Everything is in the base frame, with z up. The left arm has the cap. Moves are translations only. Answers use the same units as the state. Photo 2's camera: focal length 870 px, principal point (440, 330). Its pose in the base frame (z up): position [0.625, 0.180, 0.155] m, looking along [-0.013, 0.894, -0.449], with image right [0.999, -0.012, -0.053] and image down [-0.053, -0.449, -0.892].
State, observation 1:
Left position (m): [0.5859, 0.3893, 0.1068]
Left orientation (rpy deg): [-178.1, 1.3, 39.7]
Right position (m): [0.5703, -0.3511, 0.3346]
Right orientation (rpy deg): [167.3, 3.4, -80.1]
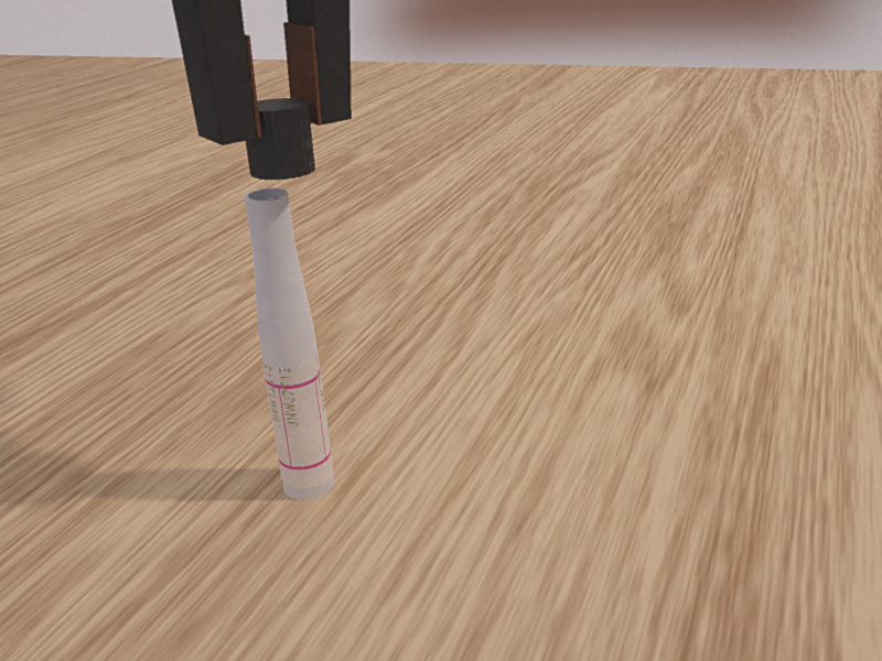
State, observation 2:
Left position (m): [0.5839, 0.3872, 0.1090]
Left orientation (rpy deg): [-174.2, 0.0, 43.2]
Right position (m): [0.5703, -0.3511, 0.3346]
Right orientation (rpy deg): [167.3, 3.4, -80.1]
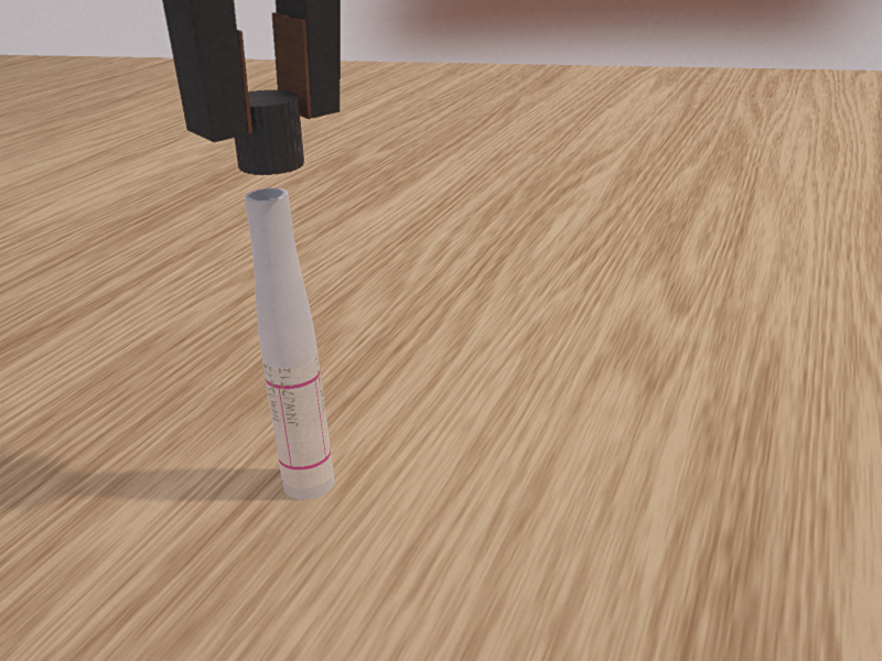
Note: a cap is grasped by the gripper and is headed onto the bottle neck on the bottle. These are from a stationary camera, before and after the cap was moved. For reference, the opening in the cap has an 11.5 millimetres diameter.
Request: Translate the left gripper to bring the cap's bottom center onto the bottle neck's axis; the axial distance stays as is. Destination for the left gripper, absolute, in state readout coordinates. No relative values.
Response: [0.5807, 0.3908, 0.1090]
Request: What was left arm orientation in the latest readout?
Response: [-174.2, 0.0, 43.2]
